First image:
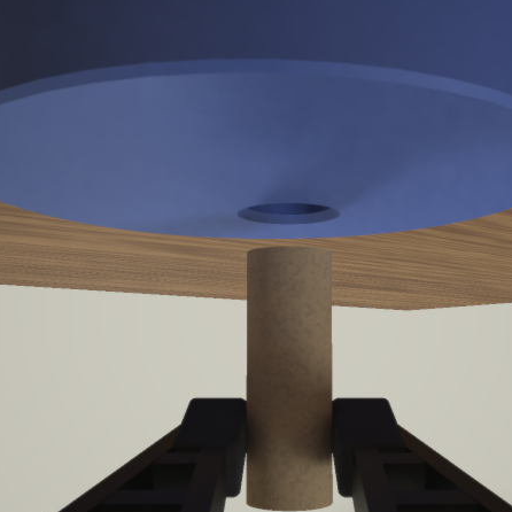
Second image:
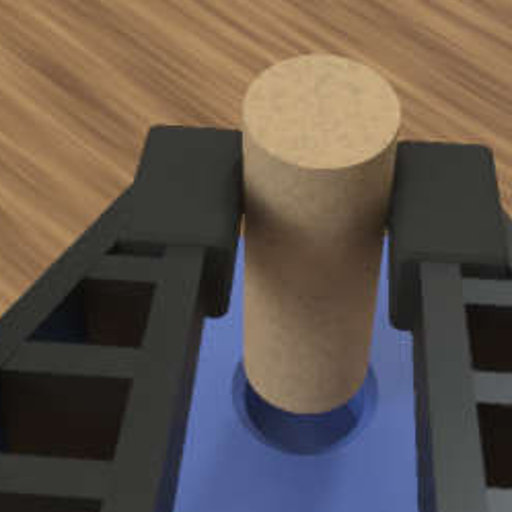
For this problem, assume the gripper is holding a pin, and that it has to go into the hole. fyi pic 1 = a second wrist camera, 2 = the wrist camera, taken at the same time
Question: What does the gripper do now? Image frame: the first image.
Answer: It's lined up and straight, so push it straight in.
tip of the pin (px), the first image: (289, 252)
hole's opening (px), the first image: (288, 214)
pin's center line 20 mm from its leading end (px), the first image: (289, 374)
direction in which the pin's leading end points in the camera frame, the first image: [0.00, -1.00, 0.07]
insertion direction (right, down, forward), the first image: [0.00, -1.00, 0.07]
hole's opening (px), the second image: (304, 389)
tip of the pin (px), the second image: (306, 359)
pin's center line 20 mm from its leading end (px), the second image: (312, 250)
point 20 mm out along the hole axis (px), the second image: (311, 288)
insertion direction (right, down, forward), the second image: [-0.02, 0.66, 0.75]
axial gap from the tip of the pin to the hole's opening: 6.4 mm
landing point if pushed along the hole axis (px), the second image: (304, 389)
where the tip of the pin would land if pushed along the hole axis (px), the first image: (289, 214)
